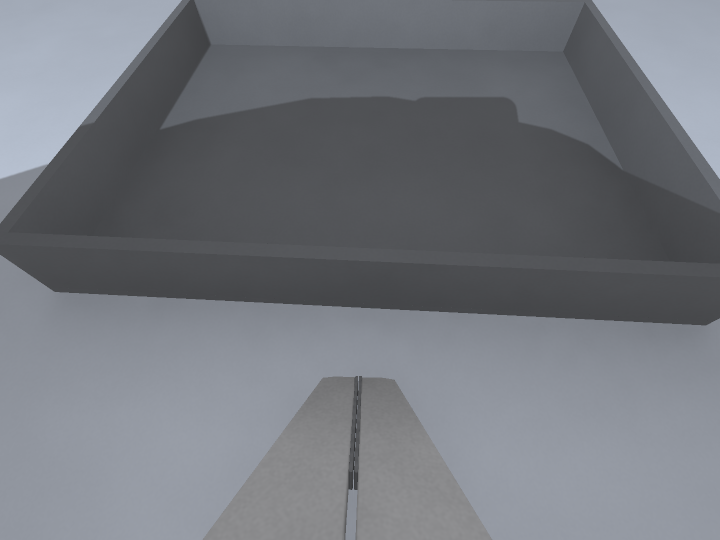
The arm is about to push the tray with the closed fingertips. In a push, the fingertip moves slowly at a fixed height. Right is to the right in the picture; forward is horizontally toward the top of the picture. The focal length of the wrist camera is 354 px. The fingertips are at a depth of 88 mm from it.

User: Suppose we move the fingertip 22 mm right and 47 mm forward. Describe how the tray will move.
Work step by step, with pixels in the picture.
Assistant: The push goes from (358, 383) to (427, 234).
In the picture, it goes mostly up.
The center of mass is at (377, 128).
The push's line passes right of the center of mass.
Pushing up, right of the center of mass, turns it counterclockwise.
Answer: It slides, and turns counterclockwise by about 5° (seen from above).

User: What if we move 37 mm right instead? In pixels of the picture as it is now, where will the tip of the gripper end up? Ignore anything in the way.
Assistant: (506, 382)

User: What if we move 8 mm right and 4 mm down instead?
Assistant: (390, 387)
